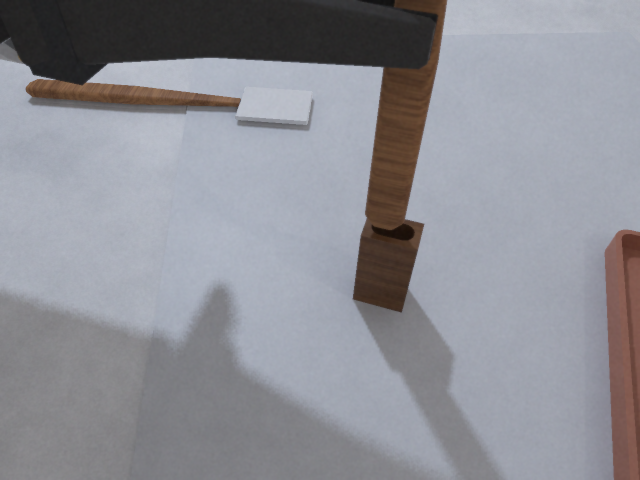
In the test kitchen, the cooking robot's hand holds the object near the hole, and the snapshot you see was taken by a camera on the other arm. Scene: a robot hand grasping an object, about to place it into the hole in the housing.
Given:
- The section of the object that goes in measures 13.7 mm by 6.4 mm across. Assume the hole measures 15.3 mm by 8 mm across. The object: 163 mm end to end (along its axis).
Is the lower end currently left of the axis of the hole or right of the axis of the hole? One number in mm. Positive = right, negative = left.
-3.6
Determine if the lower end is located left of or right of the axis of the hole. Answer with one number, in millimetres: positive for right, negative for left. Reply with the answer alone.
-3.6
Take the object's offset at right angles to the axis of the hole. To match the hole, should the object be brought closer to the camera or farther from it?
Farther
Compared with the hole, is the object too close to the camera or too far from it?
Too close
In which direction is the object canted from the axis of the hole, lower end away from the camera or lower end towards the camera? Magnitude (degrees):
0°
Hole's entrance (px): x=393, y=229
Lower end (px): x=383, y=224
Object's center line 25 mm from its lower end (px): x=392, y=168
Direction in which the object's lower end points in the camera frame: [-0.02, 0.67, 0.74]
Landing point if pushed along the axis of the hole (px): x=382, y=229
